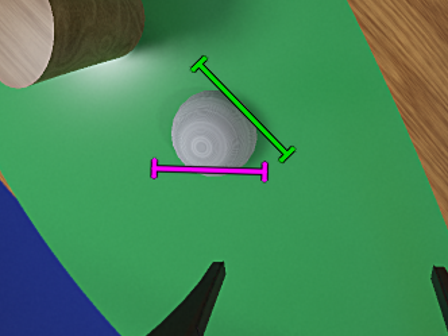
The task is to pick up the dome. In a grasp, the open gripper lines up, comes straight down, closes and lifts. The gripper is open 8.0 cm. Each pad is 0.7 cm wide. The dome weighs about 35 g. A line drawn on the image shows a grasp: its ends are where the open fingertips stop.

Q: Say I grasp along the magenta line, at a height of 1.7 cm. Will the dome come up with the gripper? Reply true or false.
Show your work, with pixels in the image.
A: Open fingertips: [154, 168] and [264, 171]
Way in: clear.
The fingers overlap it by 0.7 cm from their tips.
They meet a corner or a slope.
That's too steep for friction to hold.
Answer: false
